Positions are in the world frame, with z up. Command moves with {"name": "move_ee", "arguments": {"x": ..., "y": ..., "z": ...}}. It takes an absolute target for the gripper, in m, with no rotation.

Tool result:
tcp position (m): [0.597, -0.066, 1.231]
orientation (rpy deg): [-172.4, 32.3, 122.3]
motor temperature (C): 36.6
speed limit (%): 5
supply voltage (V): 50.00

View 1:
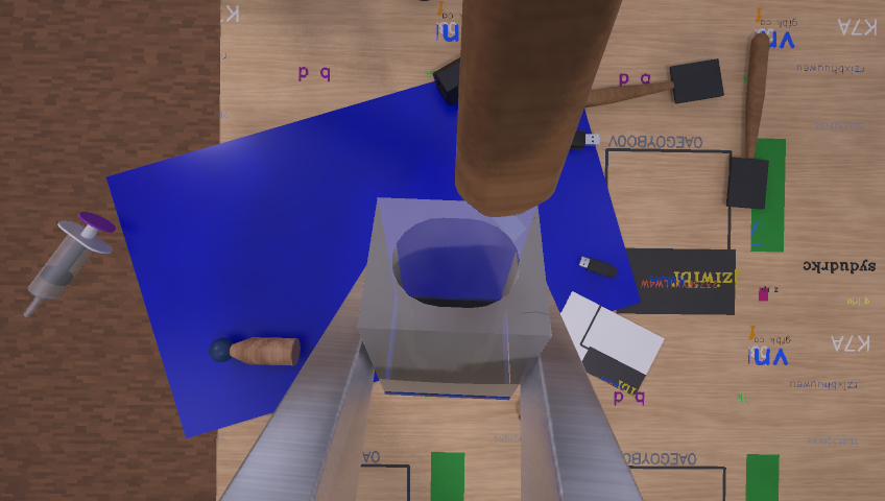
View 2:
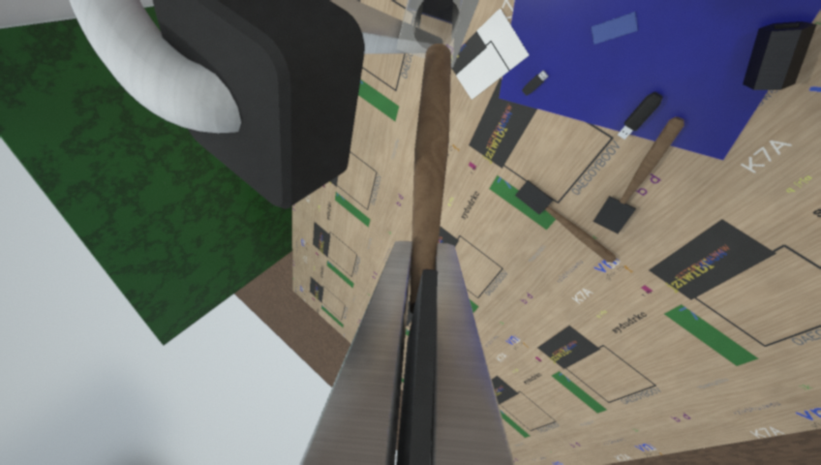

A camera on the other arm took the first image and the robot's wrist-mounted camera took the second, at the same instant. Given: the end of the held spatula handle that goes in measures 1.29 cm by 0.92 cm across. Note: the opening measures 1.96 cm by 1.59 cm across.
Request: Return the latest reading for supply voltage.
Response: 50.00 V

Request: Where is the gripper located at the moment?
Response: [0.597, -0.066, 1.231]
